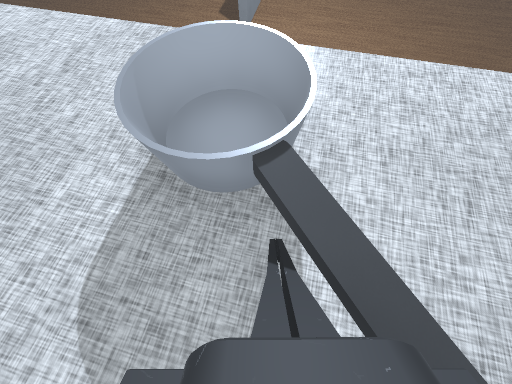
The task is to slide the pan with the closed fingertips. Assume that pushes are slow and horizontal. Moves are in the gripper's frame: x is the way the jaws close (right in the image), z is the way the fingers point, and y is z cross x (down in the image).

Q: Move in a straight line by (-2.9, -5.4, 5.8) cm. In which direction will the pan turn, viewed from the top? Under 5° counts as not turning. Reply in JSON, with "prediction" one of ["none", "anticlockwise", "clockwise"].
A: {"prediction": "none"}
